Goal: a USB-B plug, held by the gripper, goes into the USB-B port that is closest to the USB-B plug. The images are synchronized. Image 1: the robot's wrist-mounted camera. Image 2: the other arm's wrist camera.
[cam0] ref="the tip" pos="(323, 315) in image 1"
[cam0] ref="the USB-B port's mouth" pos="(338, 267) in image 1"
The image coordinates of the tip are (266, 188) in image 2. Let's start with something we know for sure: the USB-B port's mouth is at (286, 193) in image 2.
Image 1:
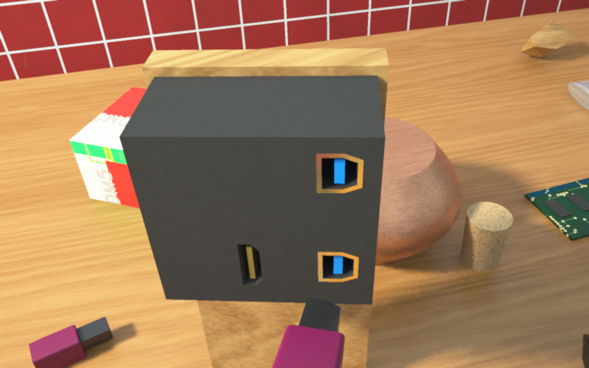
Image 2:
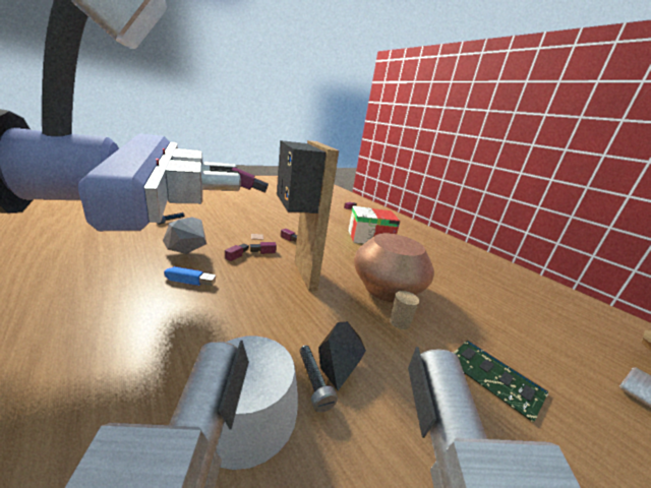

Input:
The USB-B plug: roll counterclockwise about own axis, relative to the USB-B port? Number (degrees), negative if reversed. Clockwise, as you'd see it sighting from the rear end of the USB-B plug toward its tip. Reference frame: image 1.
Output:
-3

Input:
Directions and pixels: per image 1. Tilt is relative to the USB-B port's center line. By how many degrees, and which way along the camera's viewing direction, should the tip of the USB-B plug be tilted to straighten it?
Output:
18° toward the camera

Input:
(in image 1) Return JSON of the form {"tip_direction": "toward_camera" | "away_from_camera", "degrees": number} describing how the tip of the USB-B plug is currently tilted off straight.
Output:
{"tip_direction": "away_from_camera", "degrees": 18}

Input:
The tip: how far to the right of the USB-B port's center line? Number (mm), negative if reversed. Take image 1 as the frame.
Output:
-3.3

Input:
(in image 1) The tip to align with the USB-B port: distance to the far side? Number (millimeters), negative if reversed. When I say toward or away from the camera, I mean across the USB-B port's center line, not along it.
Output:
2.5

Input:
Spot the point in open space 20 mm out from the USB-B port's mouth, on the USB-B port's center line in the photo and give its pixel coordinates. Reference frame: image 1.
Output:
(338, 336)

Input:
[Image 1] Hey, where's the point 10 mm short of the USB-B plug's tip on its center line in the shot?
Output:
(315, 343)

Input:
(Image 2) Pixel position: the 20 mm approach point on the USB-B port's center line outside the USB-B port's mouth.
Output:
(262, 192)

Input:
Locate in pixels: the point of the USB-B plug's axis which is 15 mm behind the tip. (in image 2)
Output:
(249, 181)

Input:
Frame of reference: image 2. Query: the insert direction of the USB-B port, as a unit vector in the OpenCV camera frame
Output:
[0.94, -0.02, 0.35]

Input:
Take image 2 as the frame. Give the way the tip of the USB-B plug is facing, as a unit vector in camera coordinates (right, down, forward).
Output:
[0.88, 0.32, 0.36]

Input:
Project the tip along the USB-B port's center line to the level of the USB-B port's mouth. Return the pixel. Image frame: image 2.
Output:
(286, 189)

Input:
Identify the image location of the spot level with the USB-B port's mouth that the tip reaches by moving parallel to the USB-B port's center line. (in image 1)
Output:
(324, 259)
